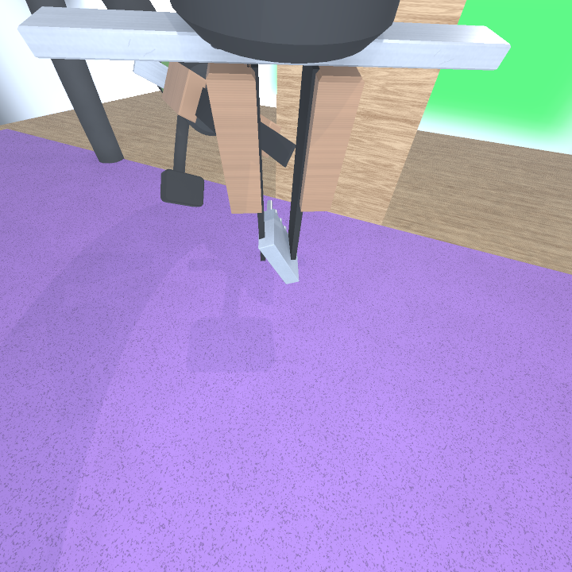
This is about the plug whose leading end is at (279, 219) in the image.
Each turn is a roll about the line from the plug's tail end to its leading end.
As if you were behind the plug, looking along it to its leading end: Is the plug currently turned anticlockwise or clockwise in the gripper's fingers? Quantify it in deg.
23° anticlockwise
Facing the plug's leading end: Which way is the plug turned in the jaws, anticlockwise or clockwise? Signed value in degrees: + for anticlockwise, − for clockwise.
-23
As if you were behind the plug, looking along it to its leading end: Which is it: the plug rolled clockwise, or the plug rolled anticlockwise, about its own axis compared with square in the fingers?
Anticlockwise
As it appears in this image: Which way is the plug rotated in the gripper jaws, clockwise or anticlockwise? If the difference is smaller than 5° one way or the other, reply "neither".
Anticlockwise
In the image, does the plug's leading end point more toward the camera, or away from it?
Away
